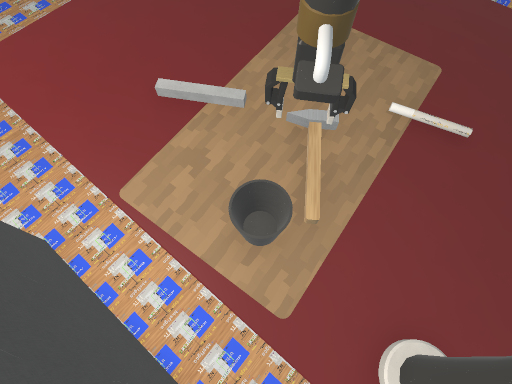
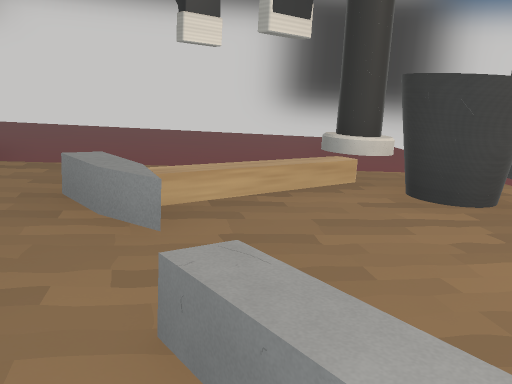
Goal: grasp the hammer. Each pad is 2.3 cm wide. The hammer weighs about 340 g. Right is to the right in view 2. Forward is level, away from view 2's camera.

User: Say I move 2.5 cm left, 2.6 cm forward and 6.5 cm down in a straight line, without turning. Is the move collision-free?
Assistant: Yes.
